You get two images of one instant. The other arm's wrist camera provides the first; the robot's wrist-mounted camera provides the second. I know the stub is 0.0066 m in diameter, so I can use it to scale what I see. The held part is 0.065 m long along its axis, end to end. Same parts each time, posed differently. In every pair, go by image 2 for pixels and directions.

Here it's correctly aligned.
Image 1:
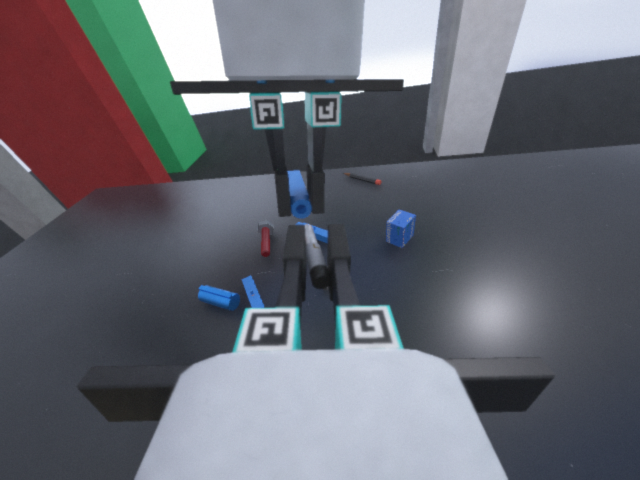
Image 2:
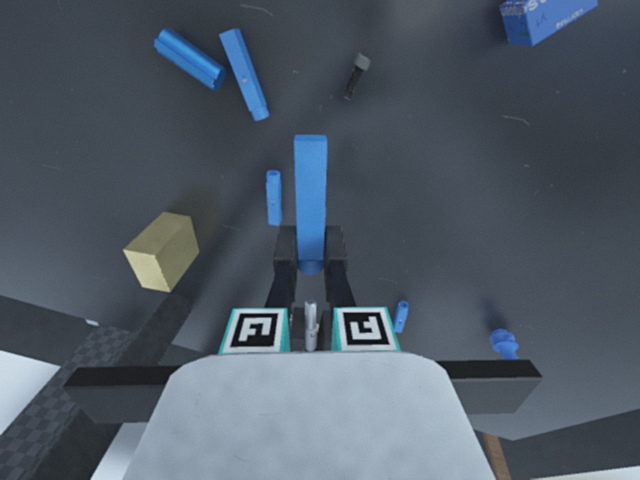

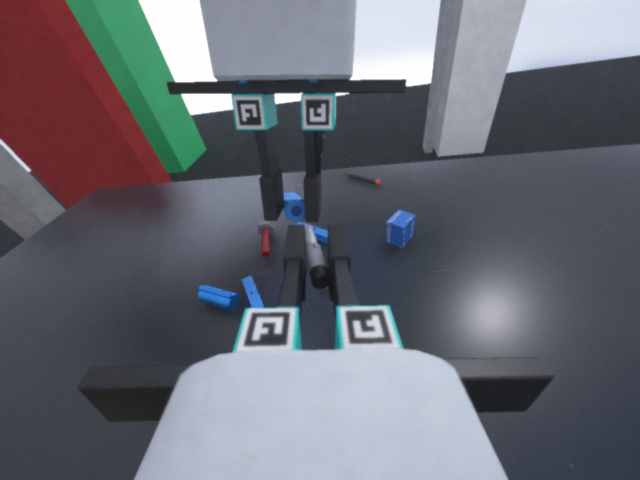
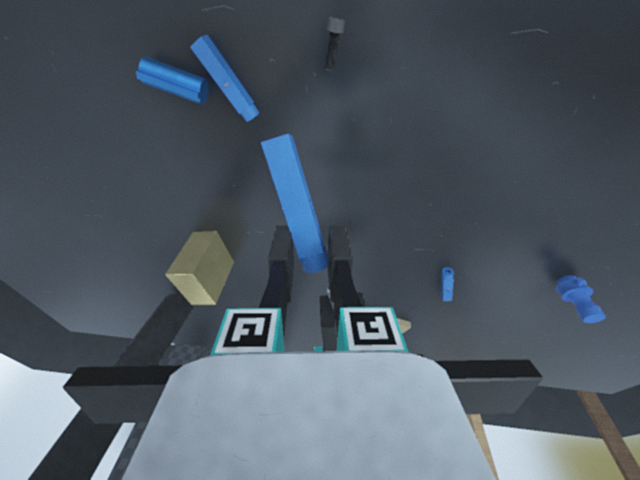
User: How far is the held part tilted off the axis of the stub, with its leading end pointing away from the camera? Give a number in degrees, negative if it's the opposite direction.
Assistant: -17
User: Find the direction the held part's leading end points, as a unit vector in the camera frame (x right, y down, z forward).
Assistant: [0.27, 0.92, 0.28]
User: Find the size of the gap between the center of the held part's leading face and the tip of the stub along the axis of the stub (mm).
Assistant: 19.3 mm
